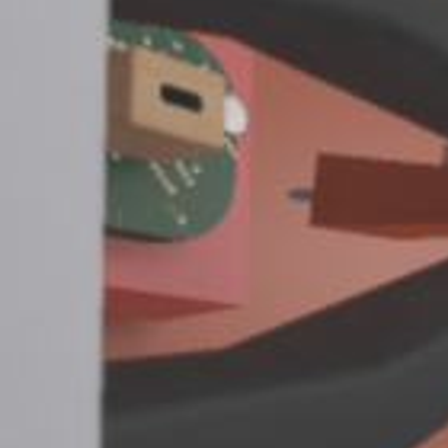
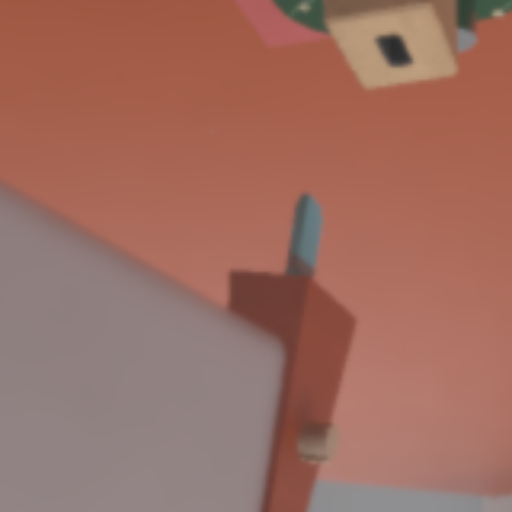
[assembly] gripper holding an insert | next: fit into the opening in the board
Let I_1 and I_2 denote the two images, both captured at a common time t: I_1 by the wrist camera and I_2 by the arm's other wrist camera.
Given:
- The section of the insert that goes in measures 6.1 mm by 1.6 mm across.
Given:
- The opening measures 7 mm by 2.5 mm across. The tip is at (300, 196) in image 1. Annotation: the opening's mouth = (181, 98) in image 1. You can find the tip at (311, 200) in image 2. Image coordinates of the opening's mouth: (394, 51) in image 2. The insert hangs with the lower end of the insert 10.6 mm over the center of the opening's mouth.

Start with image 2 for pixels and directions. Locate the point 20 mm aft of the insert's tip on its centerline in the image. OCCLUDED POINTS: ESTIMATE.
(286, 358)
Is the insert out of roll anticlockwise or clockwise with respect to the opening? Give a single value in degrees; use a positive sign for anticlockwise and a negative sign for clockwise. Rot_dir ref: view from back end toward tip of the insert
3
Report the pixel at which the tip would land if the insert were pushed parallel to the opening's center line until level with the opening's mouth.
(308, 115)
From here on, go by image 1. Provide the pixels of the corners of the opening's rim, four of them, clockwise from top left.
(161, 83), (201, 97), (201, 112), (161, 99)
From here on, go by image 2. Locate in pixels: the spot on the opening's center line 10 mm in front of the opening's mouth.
(397, 141)
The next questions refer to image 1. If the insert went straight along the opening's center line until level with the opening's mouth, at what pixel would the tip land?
(247, 208)
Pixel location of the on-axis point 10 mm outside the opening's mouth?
(232, 84)
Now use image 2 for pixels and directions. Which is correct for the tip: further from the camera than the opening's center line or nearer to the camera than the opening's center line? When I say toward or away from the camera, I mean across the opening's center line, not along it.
further
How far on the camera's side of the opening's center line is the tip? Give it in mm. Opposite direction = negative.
-16
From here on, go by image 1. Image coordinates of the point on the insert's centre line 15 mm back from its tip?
(375, 198)
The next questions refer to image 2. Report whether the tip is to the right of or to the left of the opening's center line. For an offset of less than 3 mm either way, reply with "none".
left
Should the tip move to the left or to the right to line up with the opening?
right
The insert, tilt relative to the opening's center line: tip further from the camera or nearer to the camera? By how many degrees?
1 degree nearer
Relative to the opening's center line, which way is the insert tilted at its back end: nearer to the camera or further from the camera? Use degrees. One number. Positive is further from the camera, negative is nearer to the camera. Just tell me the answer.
1
